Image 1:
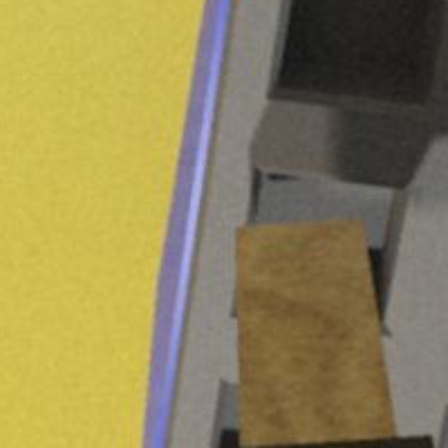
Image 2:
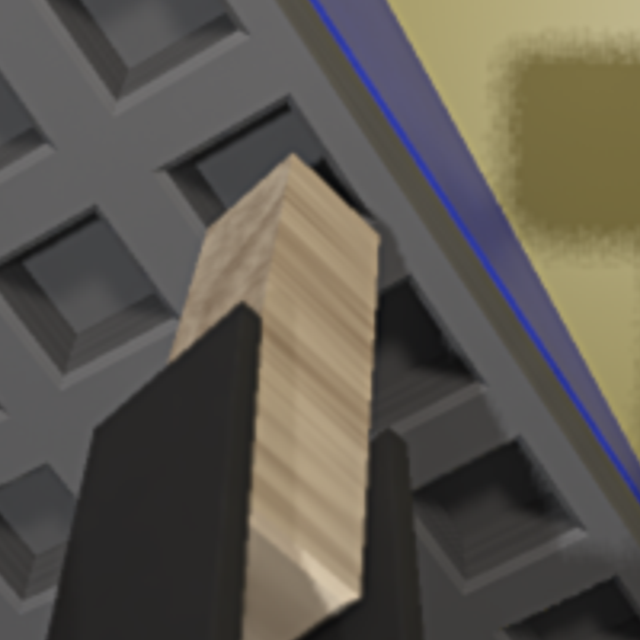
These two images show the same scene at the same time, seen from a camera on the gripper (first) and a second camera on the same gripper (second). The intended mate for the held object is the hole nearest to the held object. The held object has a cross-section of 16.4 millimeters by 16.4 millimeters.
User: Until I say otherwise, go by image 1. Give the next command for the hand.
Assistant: Swing the held object's tail end 3° nearer to the camera, pivoting on its leading end. Roll it 13° clockwise, as seen from its tail end. Shift the held object 3.6 mm to the right and 3.0 mm further from the camera. Then push it straight in.
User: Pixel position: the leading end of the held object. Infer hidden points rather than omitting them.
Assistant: (301, 274)
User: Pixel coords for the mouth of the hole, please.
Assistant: (325, 253)
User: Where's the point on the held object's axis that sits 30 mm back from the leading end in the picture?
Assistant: (313, 398)
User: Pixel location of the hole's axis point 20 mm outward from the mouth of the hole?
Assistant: (335, 319)
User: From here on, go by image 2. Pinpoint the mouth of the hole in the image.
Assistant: (264, 197)
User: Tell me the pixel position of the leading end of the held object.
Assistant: (293, 230)
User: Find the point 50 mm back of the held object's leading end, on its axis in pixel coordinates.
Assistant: (261, 413)
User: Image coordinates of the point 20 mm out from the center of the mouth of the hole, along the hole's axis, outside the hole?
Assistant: (255, 262)
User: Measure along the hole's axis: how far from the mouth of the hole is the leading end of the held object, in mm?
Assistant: 11.7 mm
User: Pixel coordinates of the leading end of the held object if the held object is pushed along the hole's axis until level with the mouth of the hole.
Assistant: (296, 193)
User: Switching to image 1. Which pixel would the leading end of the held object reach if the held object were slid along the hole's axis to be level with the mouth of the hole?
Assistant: (297, 237)
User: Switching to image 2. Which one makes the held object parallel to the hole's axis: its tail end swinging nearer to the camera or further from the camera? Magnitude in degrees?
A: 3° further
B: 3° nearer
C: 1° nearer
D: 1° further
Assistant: A
